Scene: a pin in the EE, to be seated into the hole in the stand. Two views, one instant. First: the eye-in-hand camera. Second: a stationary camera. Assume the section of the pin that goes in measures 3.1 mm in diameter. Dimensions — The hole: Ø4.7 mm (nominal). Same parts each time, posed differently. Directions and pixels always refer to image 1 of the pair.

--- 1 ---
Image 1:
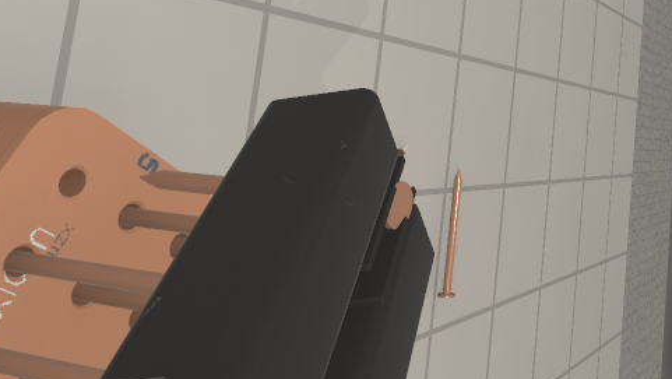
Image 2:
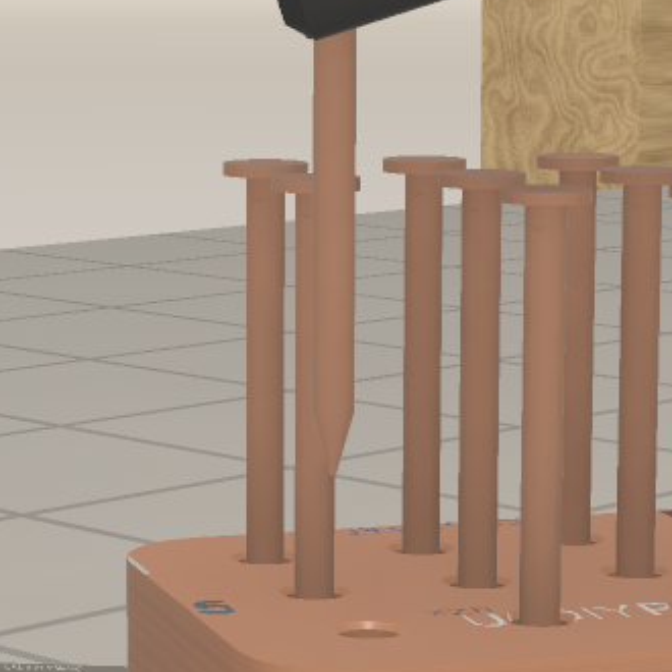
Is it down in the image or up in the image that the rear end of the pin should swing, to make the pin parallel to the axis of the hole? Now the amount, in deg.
0 degrees
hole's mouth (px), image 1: (74, 183)
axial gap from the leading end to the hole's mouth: 12 mm

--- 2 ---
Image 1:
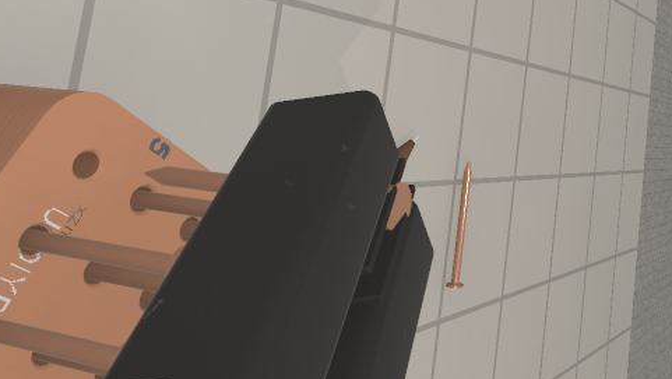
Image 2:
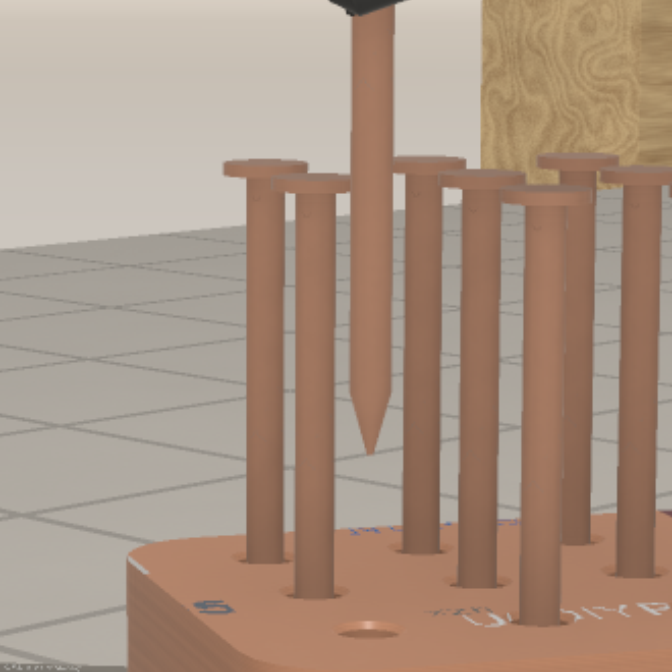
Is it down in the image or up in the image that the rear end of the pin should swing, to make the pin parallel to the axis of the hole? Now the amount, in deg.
0 degrees
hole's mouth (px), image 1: (88, 165)
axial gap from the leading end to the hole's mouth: 13 mm

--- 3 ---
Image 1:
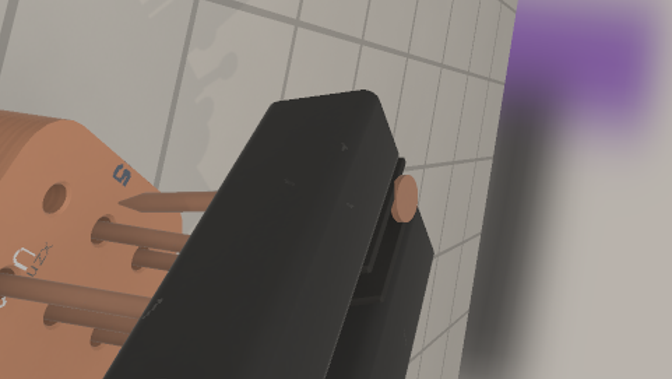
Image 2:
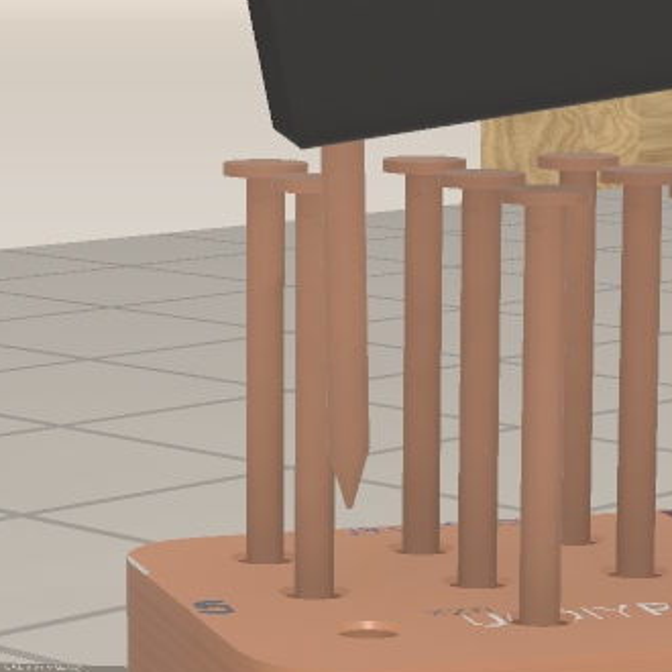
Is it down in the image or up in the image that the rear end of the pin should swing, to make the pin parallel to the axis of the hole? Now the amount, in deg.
8 degrees down
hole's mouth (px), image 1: (57, 199)
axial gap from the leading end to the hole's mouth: 9 mm
